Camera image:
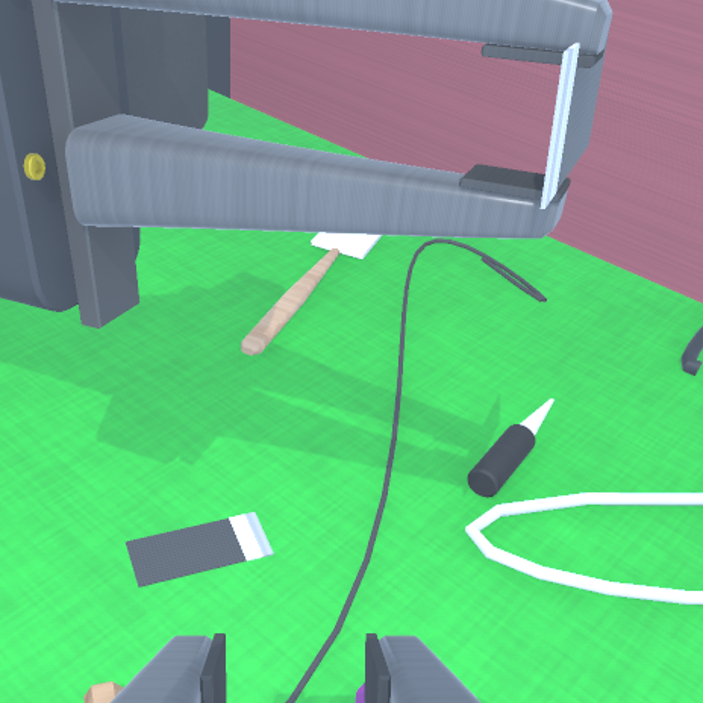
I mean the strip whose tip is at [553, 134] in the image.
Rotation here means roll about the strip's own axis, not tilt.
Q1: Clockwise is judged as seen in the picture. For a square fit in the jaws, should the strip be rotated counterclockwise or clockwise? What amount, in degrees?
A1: 5 degrees clockwise
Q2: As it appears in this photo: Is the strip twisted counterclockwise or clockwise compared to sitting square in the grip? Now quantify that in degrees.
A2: 5 degrees counterclockwise
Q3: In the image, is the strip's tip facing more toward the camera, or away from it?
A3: toward
